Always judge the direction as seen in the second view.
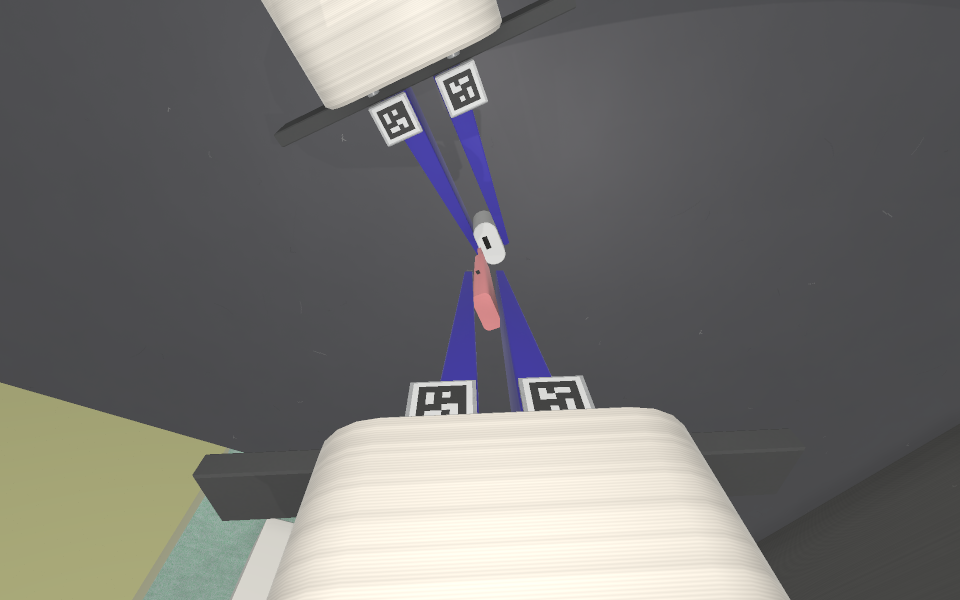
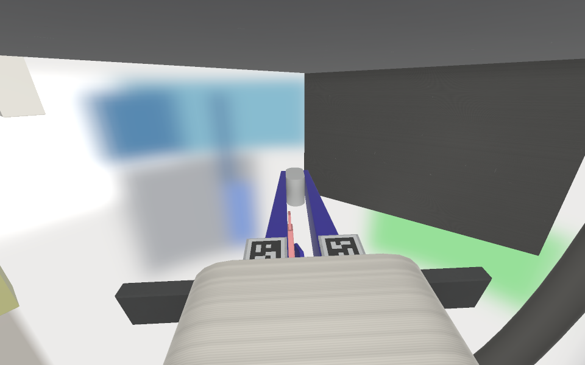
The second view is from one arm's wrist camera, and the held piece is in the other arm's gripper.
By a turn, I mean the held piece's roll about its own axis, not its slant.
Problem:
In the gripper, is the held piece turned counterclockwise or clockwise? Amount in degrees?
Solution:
20° clockwise
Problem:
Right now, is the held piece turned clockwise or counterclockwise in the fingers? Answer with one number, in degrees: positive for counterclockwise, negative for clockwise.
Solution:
-20
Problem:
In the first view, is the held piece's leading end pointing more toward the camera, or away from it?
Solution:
away
